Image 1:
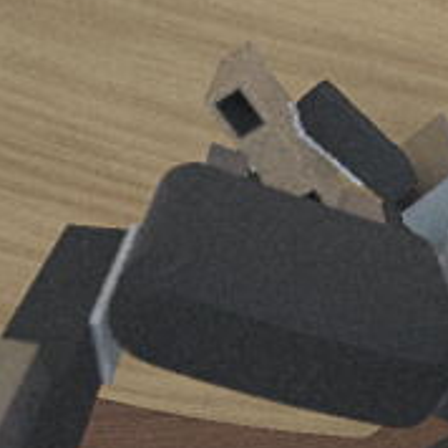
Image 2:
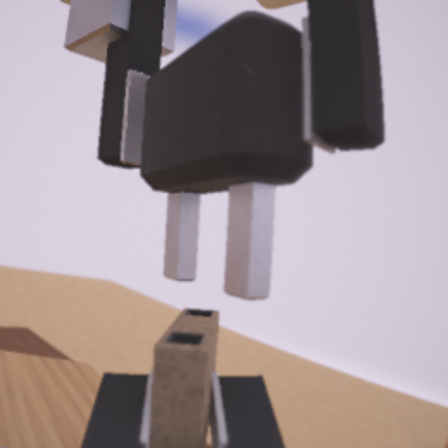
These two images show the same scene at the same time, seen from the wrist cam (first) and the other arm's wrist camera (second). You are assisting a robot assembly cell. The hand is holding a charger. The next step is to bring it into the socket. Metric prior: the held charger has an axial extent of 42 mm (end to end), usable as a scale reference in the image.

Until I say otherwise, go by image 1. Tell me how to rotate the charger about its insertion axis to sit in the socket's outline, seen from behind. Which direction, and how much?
Clockwise, 35 degrees

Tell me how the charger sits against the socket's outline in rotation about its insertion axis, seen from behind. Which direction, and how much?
Counterclockwise, 35 degrees

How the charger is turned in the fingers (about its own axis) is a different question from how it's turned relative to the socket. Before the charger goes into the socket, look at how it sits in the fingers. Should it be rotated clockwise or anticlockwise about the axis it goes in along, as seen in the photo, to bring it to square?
It should be rotated anticlockwise.

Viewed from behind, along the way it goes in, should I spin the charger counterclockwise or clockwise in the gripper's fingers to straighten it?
counterclockwise

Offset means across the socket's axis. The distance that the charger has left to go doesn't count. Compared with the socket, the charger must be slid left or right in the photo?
Left

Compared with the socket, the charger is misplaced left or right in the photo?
Right
